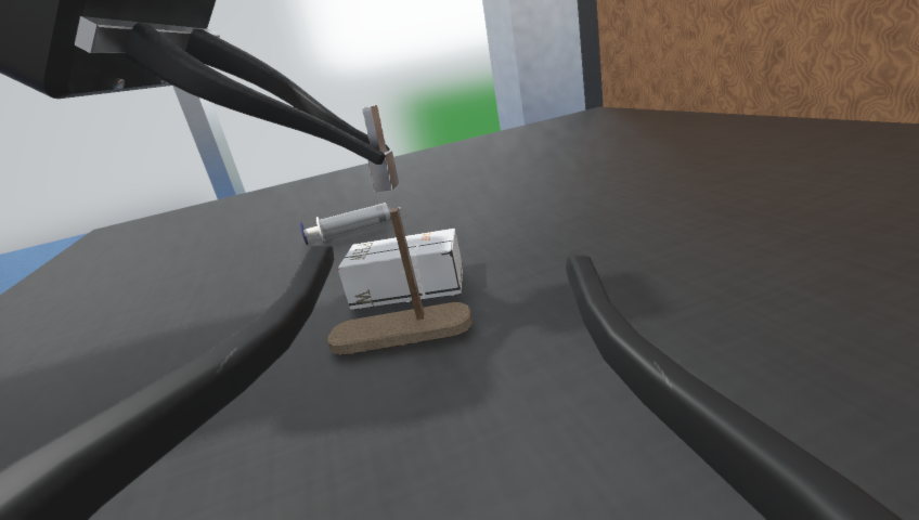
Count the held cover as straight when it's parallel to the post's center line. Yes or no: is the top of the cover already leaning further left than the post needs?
no
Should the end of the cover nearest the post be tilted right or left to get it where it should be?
right
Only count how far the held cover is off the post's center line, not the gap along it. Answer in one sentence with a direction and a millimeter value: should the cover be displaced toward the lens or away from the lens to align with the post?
It should be displaced 4.4 mm away from the lens.
